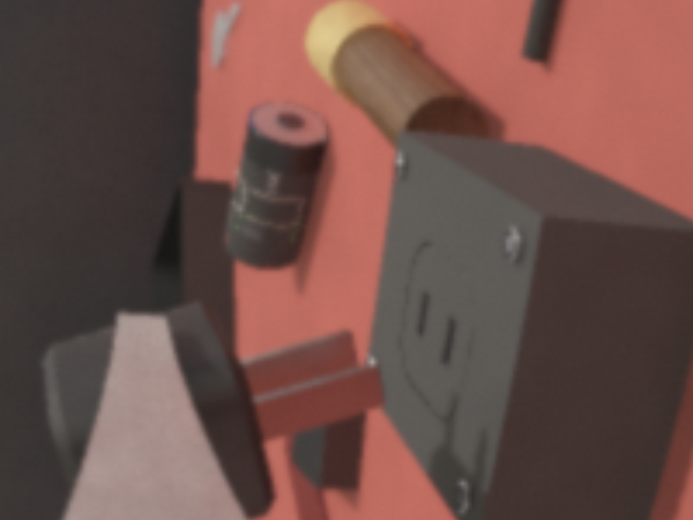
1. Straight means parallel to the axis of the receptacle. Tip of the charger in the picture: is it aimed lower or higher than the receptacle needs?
higher
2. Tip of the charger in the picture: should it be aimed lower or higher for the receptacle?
lower
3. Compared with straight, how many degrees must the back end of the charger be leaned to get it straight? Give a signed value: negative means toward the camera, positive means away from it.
-5°
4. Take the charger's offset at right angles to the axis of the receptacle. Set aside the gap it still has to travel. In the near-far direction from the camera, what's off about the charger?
It's too near the camera.
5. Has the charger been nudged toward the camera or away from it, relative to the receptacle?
Toward it
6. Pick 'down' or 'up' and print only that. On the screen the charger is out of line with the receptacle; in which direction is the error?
down
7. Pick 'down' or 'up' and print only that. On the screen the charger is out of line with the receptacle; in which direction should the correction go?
up
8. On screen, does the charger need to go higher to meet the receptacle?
Yes
